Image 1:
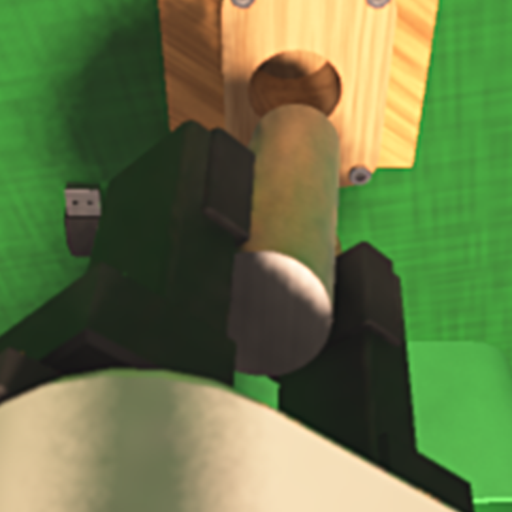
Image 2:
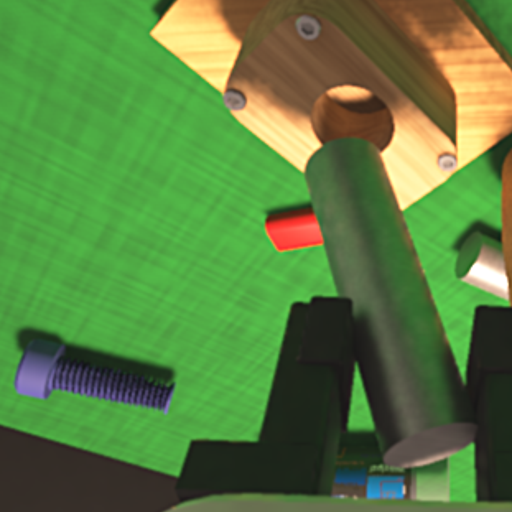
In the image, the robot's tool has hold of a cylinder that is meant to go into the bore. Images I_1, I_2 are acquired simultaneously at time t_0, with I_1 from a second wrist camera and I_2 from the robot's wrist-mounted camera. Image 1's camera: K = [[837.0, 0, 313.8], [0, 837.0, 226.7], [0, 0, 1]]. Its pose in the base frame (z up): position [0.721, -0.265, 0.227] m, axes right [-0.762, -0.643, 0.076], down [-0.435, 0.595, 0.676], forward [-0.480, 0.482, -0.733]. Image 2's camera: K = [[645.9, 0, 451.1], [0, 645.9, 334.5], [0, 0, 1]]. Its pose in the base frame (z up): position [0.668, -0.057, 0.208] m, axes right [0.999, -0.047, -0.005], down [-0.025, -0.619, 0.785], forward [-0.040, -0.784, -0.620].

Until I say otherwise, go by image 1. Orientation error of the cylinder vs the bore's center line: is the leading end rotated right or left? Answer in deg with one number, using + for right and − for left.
5
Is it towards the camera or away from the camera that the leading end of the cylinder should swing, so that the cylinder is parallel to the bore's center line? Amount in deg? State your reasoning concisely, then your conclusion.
If it were straight, the cylinder would be seen about 37° from end-on
It's seen about 18° from end-on
Its rear end leans 37 - 18 = 19° towards the camera, so its leading end points away from the camera
So: towards, 19°
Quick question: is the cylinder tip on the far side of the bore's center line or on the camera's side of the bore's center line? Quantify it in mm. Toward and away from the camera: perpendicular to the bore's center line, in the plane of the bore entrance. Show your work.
Image 1: leading end at [295, 148], bore at [295, 91]
Image 2: leading end at [344, 168], bore at [352, 125]
Let g be the gap along the axis, d the offset away from image 1's camera, and s the offset to the right in image 1
s ≈ -1.4 mm
In image 1 it looks 14.2 mm out along the axis: 0.55 g + 0.83 d = 14.2
In image 2 it looks 12.1 mm out along the axis: 0.57 g - 0.39 d + 0.73 s = 12.1
Solving: g = 23.9 mm, d = 1.3 mm
So: far side, 1.3 mm
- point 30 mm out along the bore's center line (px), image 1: [302, 158]
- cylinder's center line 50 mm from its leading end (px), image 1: [279, 225]
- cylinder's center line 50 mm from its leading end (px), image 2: [390, 312]
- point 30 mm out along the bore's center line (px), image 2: [342, 187]
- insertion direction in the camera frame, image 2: [0.01, -0.78, 0.62]
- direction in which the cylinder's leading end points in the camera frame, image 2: [-0.31, -0.84, 0.45]
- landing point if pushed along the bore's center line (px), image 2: [352, 120]
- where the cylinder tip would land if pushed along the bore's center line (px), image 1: [290, 95]
